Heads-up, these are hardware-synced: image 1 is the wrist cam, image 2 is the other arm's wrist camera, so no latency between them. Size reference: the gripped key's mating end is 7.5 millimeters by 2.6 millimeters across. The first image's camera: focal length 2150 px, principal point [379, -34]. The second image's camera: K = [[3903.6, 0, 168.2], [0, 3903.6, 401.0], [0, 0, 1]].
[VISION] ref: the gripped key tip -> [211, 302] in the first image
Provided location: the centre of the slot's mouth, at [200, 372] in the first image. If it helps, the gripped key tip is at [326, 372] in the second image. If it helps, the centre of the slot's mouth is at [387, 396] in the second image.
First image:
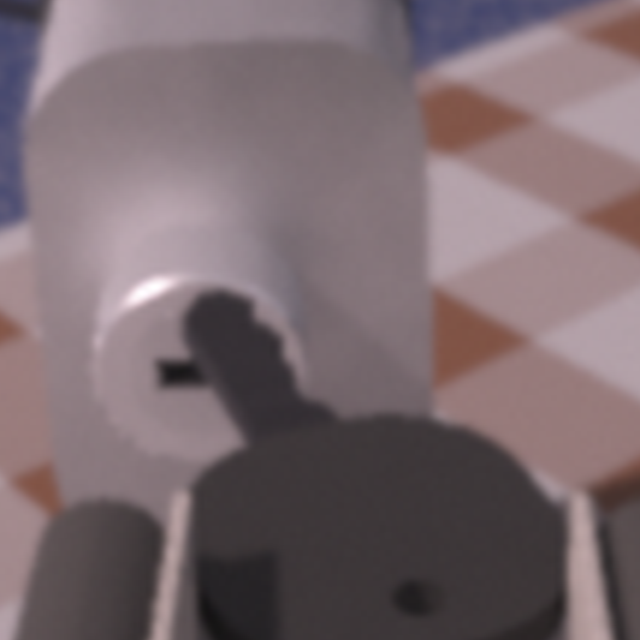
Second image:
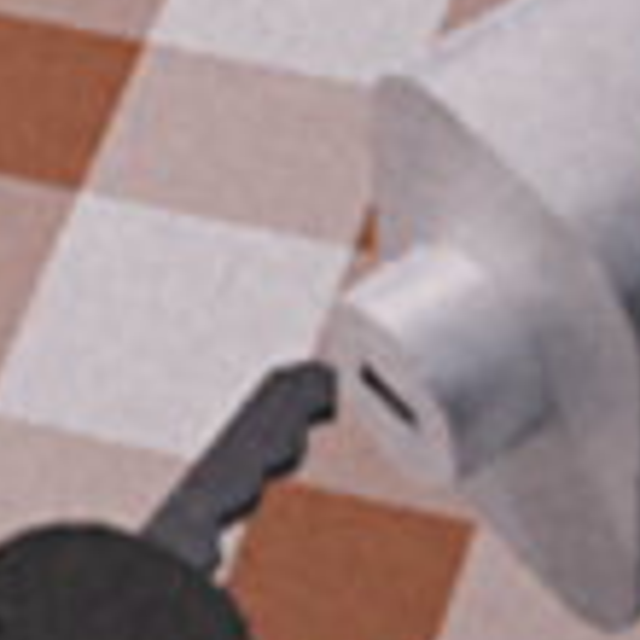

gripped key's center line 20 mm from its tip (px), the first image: [293, 426]
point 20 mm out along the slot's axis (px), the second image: [205, 508]
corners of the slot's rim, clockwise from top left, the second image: [359, 356], [415, 414], [416, 436], [361, 378]
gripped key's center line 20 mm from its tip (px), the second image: [193, 538]
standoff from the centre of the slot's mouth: 8 mm
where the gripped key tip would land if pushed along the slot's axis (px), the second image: [396, 329]
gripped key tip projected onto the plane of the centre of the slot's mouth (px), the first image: [212, 260]
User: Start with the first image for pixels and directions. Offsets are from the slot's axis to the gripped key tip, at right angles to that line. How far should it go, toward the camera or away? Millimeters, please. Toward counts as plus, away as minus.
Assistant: -12 mm
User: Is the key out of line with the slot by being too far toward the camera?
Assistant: Yes
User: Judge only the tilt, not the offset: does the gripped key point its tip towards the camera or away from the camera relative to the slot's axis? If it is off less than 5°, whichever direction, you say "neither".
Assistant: neither
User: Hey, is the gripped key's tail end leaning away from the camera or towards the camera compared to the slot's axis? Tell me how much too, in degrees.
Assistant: 1° away
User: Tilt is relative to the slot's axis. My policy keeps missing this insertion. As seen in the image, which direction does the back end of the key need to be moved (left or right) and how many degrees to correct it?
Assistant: Left, 20 degrees
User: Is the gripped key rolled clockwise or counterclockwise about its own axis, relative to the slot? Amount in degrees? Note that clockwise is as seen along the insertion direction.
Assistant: 2° clockwise
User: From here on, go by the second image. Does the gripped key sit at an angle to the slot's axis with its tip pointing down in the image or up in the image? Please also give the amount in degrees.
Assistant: 18° up
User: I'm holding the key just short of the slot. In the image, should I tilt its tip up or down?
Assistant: Down
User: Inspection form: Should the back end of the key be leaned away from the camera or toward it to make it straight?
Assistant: The back end should be leaned 9° away from the camera.
